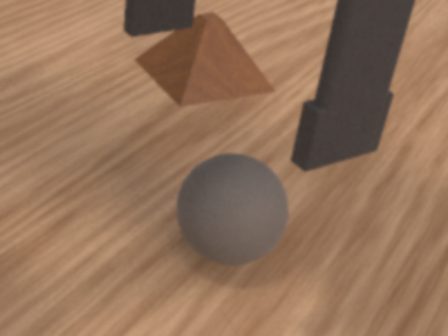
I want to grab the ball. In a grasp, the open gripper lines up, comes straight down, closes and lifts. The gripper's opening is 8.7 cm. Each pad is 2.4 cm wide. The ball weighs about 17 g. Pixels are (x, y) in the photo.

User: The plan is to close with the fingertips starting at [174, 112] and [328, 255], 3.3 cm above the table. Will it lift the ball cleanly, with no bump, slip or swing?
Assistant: No.
